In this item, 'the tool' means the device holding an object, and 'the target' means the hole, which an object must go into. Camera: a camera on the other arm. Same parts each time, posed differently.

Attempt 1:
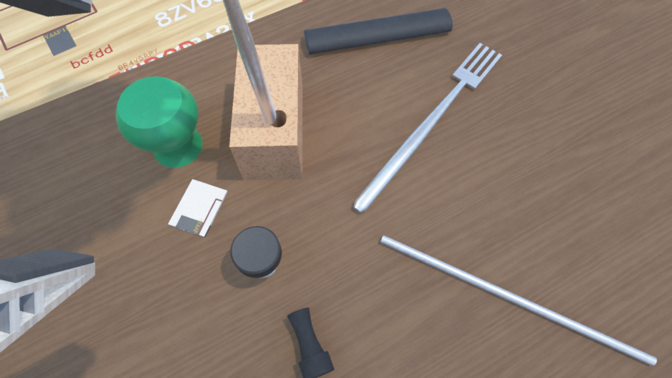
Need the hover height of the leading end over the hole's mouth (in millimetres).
0.3

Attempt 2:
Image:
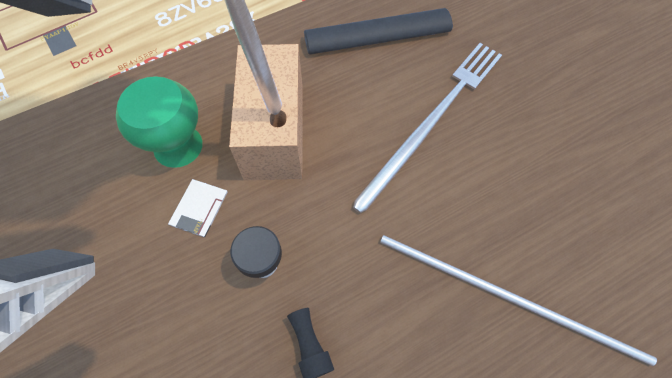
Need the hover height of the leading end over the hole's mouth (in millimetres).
4.6

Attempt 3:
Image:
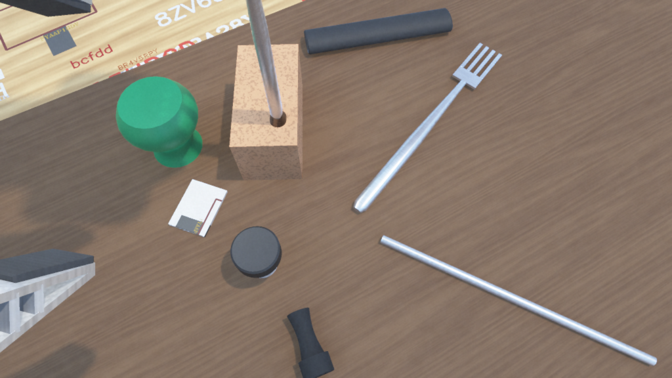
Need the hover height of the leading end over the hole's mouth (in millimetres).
3.5

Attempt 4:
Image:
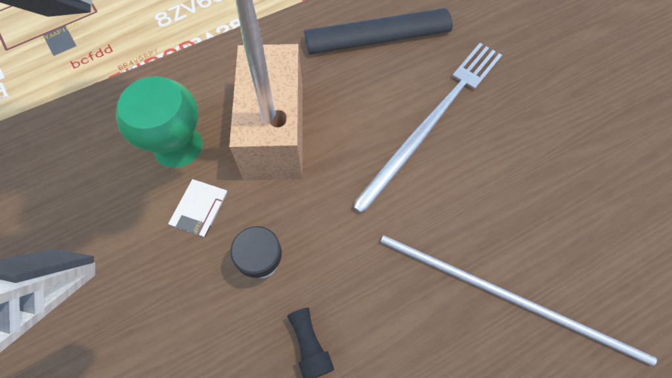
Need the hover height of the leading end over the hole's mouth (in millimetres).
0.2

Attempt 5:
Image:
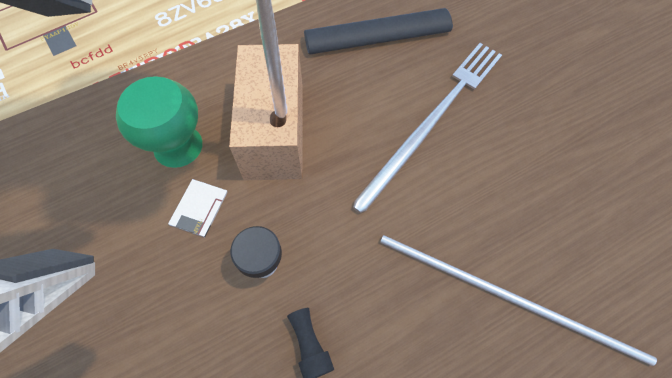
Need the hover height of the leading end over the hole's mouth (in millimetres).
4.1

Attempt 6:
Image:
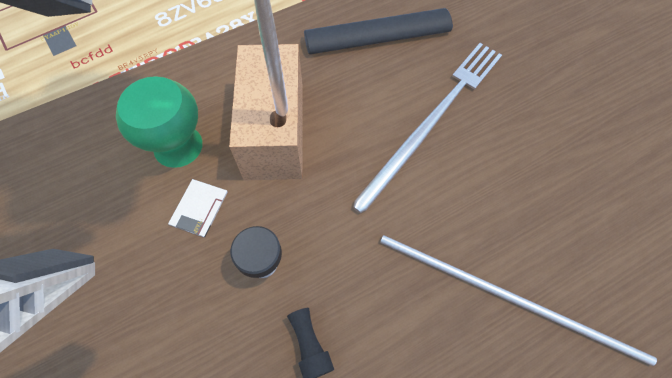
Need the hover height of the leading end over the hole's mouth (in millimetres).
6.5
